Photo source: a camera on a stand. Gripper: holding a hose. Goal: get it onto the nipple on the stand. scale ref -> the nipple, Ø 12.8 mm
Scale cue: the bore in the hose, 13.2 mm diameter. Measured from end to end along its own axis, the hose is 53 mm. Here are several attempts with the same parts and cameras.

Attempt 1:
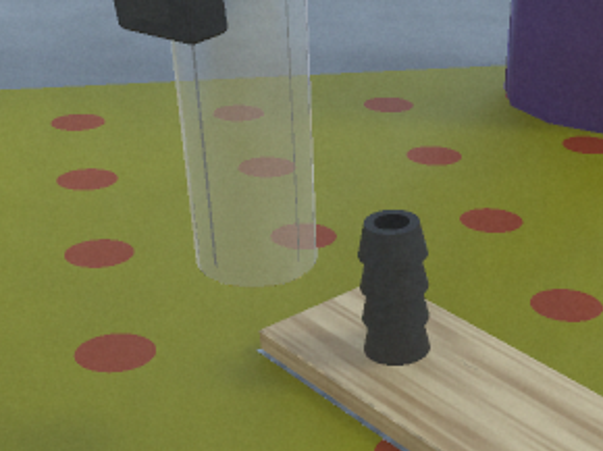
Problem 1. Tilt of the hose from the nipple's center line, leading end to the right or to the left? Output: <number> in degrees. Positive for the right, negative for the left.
-3

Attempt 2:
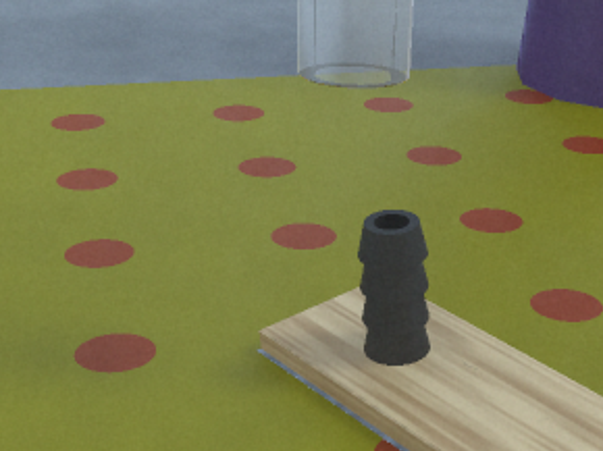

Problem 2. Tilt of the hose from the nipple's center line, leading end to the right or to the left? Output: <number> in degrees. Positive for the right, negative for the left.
-5

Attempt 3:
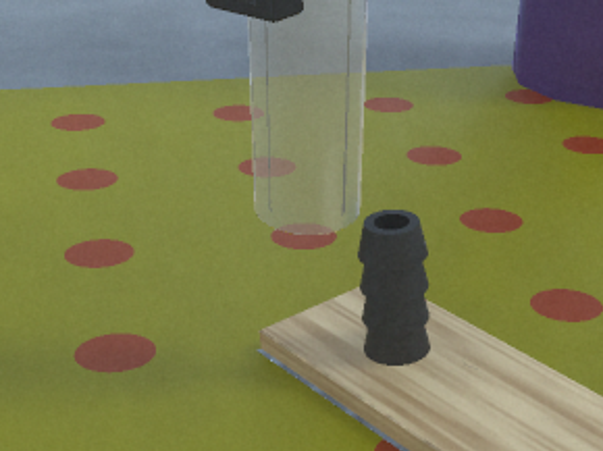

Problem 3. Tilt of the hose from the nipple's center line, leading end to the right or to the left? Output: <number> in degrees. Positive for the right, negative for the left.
-5

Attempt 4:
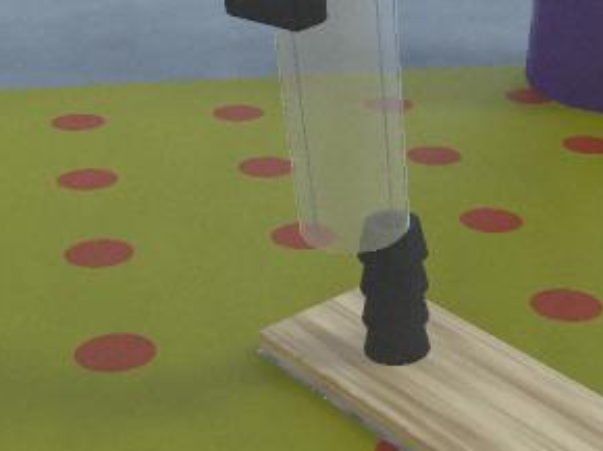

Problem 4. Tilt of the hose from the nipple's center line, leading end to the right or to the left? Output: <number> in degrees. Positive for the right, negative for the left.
2

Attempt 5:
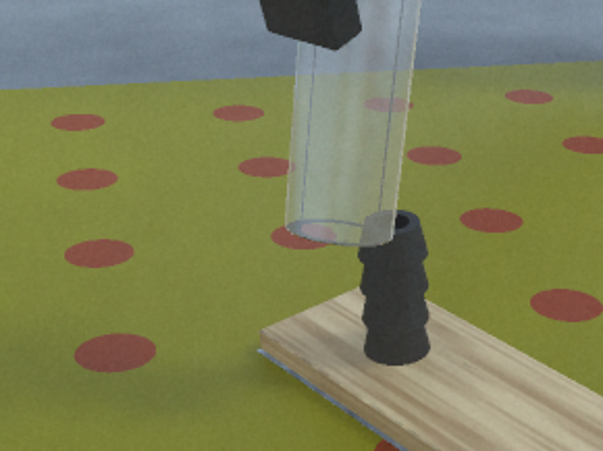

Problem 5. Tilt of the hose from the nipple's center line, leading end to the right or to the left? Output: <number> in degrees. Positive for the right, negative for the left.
-10

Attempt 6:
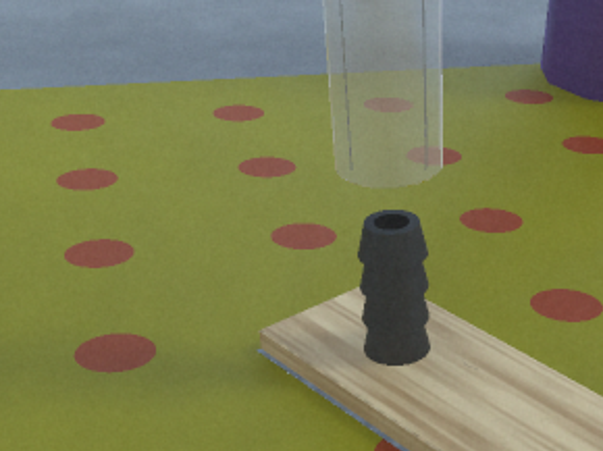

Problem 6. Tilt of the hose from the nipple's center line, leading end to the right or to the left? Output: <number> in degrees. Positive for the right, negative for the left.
0

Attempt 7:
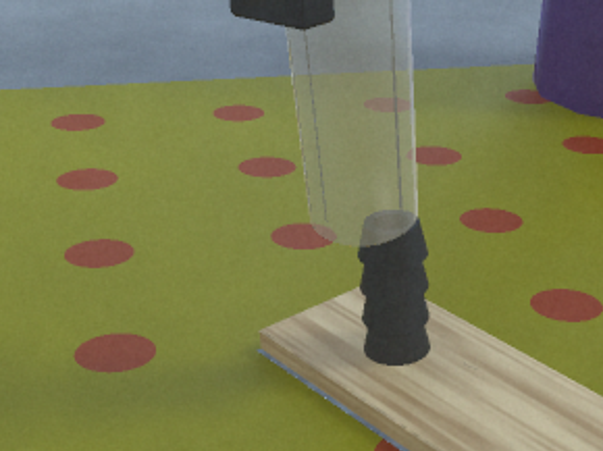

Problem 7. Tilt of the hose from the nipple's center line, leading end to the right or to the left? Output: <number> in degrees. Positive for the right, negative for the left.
1
